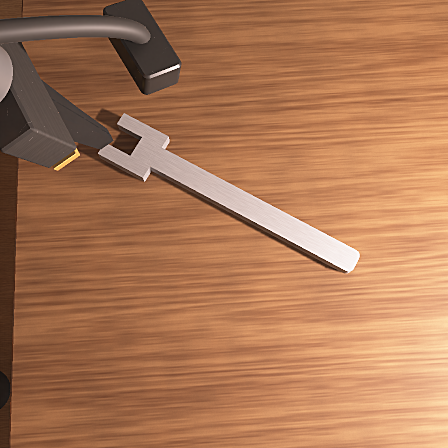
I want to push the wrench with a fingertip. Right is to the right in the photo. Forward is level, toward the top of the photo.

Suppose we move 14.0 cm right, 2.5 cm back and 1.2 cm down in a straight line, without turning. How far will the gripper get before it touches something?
All the way
